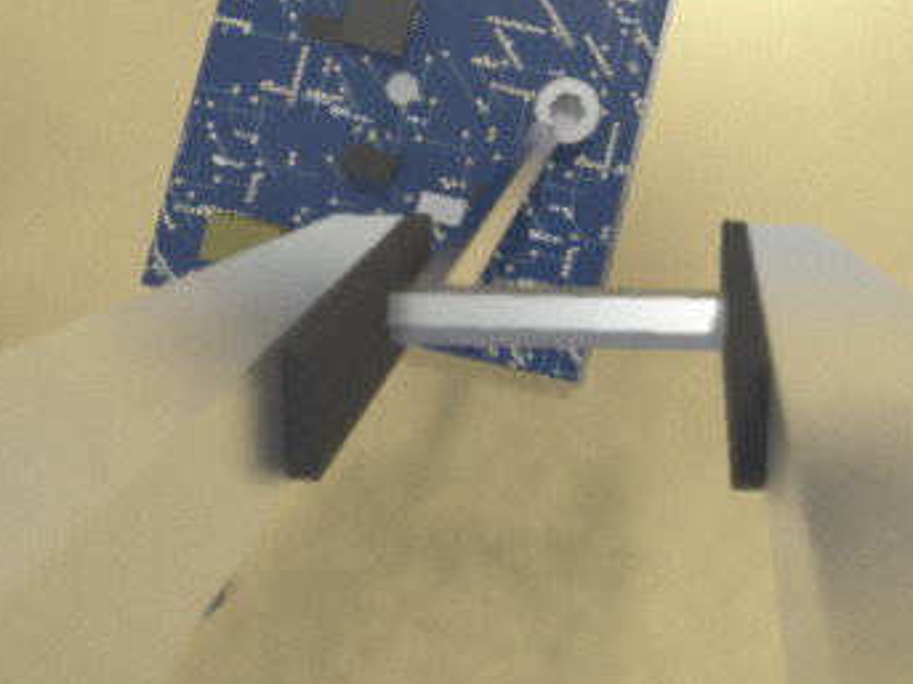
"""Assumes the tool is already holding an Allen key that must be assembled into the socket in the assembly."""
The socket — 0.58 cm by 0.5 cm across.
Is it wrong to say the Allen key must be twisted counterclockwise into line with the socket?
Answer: Yes
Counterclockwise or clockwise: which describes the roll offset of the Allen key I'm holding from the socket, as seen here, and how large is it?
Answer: Counterclockwise, 13°.
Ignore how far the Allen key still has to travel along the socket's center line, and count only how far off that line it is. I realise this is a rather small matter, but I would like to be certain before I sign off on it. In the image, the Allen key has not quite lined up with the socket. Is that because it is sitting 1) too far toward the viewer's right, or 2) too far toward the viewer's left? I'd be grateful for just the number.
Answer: 2
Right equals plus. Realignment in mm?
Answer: 3.6 mm
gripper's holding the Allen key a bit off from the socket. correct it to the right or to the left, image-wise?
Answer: to the right
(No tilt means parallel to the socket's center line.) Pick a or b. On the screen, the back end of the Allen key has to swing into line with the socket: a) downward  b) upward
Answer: b
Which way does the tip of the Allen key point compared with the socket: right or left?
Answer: Right
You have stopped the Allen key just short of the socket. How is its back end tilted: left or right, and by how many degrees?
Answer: Left, 5°
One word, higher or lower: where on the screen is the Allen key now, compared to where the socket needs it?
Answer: lower
